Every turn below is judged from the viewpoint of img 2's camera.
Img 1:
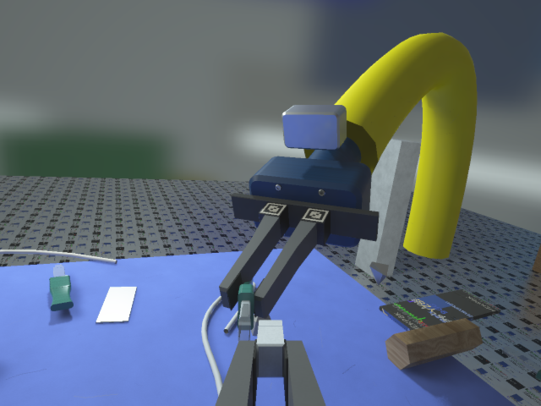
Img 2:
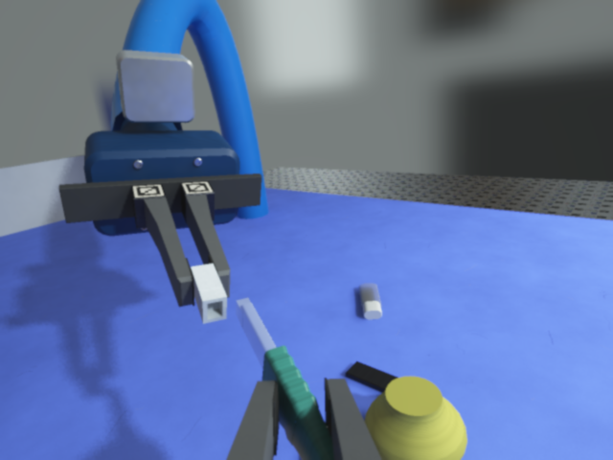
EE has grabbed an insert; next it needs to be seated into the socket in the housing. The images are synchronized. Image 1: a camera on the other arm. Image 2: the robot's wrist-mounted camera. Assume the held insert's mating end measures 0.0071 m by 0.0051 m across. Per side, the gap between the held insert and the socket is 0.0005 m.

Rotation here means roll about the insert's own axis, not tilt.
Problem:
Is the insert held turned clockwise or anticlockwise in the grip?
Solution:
Clockwise
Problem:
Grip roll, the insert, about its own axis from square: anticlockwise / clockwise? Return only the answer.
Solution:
Clockwise
